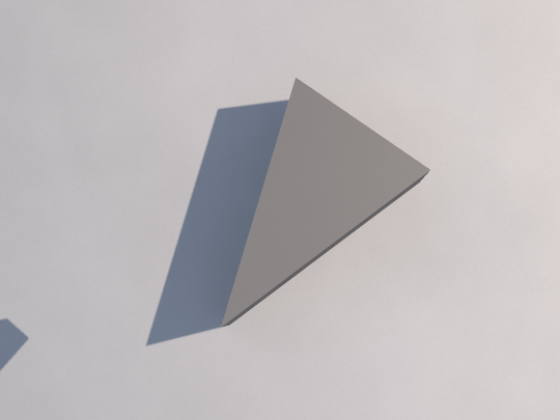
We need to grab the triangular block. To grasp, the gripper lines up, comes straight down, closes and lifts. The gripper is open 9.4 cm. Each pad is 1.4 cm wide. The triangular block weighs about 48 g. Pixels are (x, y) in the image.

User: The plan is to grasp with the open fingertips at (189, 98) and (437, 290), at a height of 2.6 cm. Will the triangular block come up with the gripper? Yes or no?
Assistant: Yes
